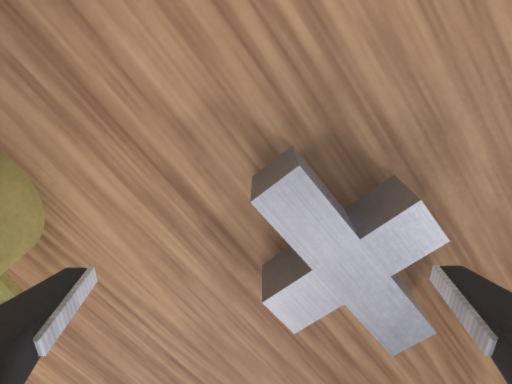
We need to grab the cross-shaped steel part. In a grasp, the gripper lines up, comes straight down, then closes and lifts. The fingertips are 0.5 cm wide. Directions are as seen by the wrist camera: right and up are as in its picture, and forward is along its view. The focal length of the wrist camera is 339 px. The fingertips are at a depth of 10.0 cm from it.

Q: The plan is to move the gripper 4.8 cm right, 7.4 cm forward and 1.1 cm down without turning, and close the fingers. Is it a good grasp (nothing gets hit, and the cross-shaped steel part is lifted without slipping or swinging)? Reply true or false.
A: true
